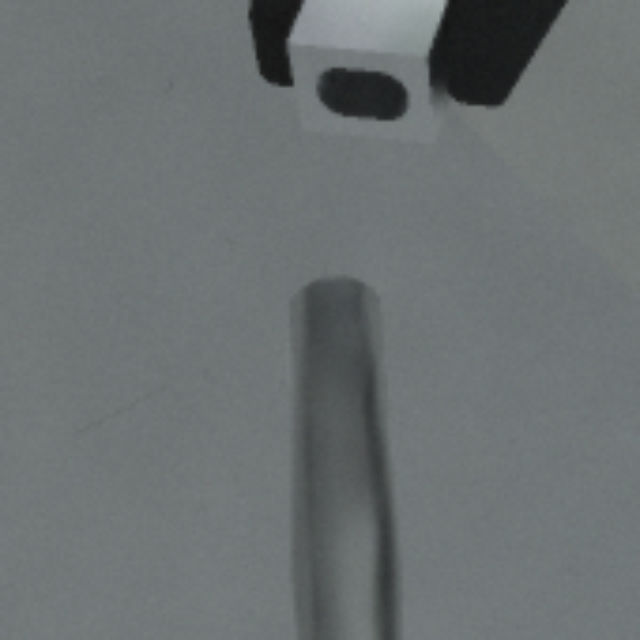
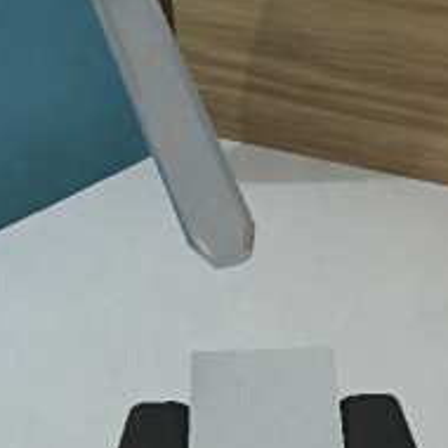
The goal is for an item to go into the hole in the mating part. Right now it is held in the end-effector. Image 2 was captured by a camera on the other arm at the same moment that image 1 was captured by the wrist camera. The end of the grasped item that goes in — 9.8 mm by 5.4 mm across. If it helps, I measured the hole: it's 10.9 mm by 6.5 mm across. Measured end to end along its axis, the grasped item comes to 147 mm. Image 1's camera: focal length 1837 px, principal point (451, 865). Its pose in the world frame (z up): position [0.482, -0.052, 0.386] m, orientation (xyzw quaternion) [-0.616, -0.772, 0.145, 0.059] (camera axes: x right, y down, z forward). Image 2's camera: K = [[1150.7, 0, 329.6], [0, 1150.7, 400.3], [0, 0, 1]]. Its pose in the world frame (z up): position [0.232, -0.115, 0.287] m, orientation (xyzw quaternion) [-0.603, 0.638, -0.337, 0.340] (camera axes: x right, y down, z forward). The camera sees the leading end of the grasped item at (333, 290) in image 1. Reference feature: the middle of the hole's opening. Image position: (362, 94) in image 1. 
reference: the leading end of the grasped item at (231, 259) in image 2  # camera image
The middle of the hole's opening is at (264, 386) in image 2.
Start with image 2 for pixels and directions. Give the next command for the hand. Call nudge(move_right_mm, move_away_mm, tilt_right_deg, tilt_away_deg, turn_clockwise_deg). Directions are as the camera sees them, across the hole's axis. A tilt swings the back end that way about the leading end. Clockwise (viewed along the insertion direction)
nudge(3.7, -2.3, 18, 17, 2)
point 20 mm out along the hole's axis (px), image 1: (316, 219)
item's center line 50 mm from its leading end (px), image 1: (346, 559)
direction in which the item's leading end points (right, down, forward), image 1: [-0.07, -0.69, 0.72]
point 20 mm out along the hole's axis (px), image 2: (260, 281)
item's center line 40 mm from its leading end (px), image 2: (146, 54)
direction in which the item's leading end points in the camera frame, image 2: [0.36, 0.83, -0.43]
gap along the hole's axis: 27.8 mm
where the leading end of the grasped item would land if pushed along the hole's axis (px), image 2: (233, 401)
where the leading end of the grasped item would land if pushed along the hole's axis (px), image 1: (396, 114)
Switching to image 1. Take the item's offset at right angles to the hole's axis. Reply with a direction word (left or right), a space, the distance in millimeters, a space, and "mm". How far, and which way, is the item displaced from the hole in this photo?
right 4.3 mm
